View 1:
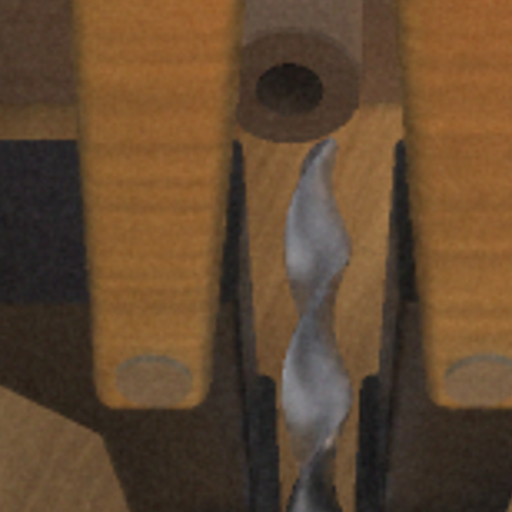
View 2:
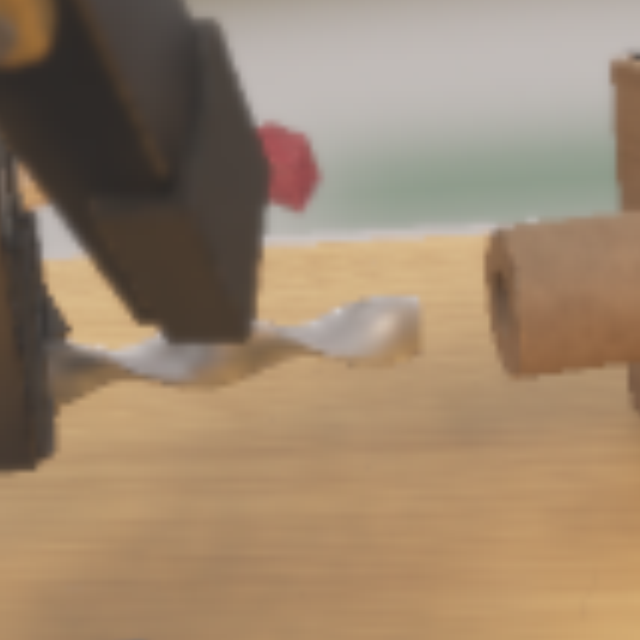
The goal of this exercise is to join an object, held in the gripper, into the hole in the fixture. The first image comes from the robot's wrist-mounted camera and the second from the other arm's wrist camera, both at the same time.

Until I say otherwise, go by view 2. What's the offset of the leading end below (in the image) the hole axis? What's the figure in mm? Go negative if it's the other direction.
1
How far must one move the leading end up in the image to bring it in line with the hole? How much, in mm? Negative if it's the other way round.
1
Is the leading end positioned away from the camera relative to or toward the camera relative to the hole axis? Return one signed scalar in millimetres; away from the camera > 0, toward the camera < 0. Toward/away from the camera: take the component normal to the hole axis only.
-3
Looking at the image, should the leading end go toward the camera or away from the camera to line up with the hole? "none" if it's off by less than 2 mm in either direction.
away
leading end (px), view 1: (318, 161)
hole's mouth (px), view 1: (289, 90)
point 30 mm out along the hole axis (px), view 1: (285, 330)
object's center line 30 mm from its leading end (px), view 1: (317, 414)
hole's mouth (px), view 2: (501, 303)
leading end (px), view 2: (418, 325)
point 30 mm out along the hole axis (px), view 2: (202, 342)
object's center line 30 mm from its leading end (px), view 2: (111, 366)
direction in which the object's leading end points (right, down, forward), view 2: [0.96, -0.13, 0.25]
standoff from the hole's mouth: 9 mm
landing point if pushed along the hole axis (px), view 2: (509, 314)
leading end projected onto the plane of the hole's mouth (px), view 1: (318, 94)
